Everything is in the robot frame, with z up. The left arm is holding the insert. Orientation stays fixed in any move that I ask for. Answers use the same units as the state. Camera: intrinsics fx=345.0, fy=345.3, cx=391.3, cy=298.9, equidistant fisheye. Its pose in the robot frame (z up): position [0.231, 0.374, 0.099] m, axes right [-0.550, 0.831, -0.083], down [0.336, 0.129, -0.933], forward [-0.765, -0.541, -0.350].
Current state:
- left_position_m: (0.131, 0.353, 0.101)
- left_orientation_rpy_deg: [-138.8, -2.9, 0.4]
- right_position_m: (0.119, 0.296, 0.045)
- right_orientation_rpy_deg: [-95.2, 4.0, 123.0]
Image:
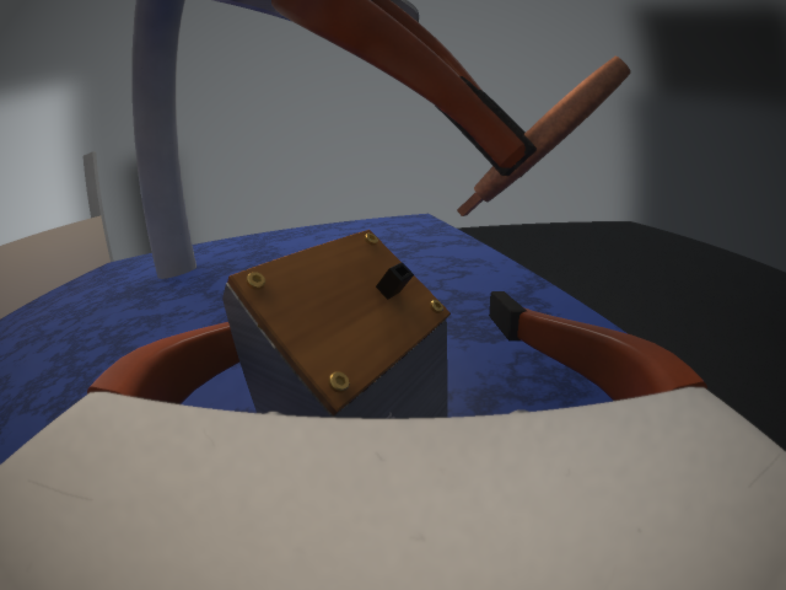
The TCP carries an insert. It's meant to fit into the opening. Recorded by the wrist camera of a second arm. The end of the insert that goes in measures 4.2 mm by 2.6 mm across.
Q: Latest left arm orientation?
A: [-138.8, -2.9, 0.4]
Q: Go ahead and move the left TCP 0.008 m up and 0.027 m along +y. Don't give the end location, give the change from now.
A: (0.000, 0.027, 0.008)
